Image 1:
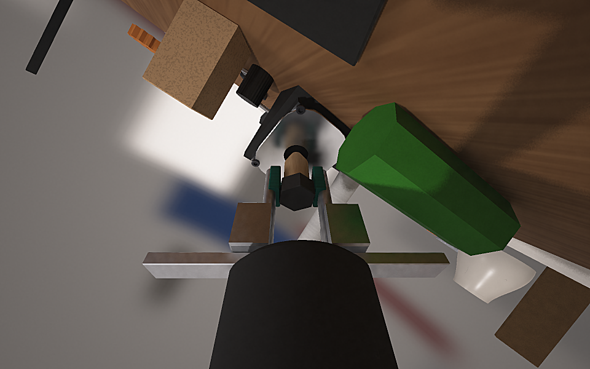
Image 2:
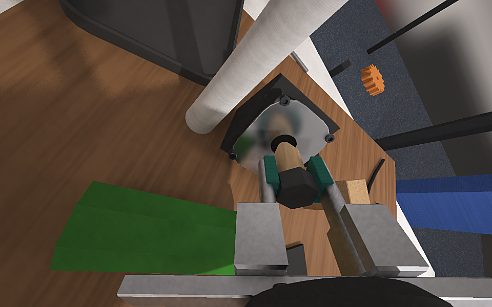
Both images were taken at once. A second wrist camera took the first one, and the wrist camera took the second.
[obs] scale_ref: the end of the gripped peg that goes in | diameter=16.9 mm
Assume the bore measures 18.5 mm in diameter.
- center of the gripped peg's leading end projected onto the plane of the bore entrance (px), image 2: [283, 145]
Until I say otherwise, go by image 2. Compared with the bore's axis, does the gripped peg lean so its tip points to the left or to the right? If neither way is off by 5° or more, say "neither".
neither
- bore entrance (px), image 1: [296, 155]
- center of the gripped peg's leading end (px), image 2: [283, 146]
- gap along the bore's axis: 1.4 mm
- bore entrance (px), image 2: [283, 145]
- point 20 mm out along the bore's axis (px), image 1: [296, 172]
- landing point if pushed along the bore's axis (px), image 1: [296, 155]
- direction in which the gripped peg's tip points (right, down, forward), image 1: [-0.01, -0.68, 0.74]
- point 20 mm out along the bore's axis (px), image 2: [288, 164]
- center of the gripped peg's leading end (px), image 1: [296, 156]
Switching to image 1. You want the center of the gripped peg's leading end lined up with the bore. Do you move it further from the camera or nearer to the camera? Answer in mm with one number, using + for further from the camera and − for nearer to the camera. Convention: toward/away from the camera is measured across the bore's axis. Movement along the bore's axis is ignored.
0.0
